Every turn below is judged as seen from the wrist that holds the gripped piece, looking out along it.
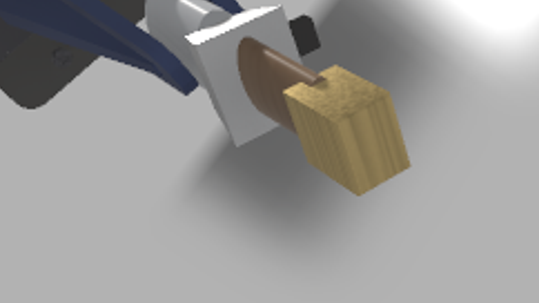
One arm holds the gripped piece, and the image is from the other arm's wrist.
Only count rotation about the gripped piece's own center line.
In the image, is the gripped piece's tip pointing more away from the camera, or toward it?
toward
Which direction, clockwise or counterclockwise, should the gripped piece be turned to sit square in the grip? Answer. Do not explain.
clockwise
